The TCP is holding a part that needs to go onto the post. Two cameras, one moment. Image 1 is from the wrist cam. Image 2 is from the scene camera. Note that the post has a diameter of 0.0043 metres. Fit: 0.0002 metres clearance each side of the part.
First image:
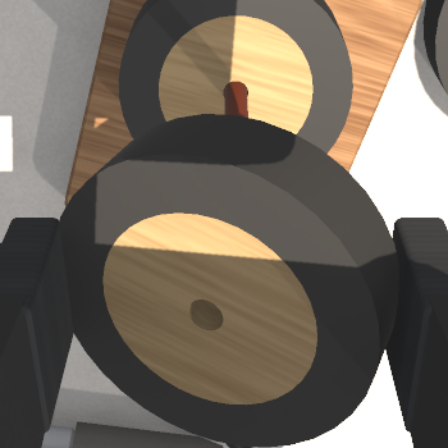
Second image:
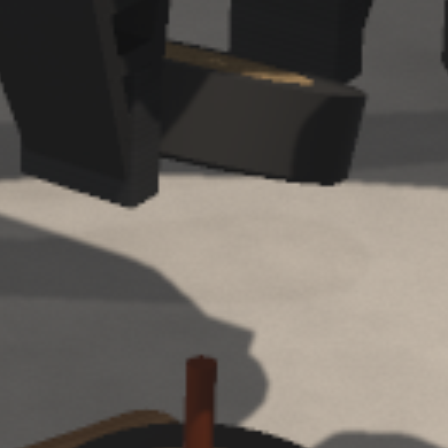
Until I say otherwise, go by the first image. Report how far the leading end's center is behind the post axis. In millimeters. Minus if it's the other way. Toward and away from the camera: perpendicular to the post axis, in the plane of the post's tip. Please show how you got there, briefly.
The first image: leading end at (241, 263), post at (236, 141)
The second image: leading end at (187, 148), post at (201, 362)
Let g be the gap along the axis, d the offset away from the first image's camera, and s the offset to the right in the first image
s ≈ 0.2 mm
In the first image it looks 16.7 mm out along the axis: 0.42 g + 0.91 d = 16.7
In the second image it looks 29.6 mm out along the axis: 0.89 g + 0.24 d - 0.39 s = 29.6
Solving: g = 32.4 mm, d = 3.4 mm
Answer: 3.4
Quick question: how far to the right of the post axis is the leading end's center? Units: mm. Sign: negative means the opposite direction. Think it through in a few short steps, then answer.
Leading end at (241, 263), post at (236, 141)
Gap along the axis ≈ 32.6 mm
Pushed straight on, it lands at (238, 159)
Its miss has a component of 1.5 px to the right
Scale that way ≈ 5.88 px/mm
Offset = 1.5 / 5.88 = 0.3 mm
Answer: 0.3
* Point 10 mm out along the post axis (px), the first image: (237, 167)
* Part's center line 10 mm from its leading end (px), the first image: (213, 303)
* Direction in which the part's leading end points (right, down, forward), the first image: [0.37, -0.53, 0.76]
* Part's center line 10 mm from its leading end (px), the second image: (204, 77)
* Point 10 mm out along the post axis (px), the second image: (204, 299)
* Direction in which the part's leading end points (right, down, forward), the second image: [-0.20, 0.96, 0.18]
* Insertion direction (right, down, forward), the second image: [0.02, 0.88, 0.47]
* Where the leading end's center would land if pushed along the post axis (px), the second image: (180, 356)
